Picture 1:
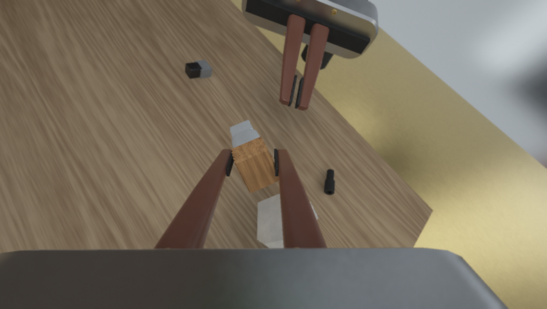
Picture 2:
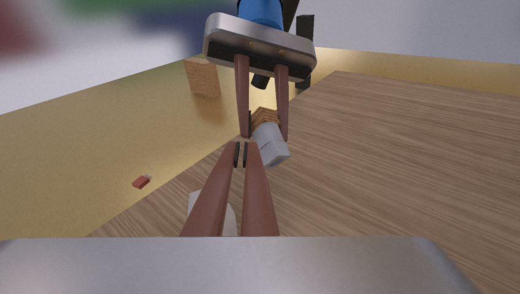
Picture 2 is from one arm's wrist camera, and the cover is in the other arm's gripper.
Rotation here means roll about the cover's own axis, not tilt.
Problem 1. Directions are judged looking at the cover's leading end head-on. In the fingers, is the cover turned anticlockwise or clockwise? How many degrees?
19° clockwise
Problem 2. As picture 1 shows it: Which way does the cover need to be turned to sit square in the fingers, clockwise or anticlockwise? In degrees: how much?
19° clockwise
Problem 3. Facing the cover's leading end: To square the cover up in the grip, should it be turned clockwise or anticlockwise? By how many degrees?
19° anticlockwise
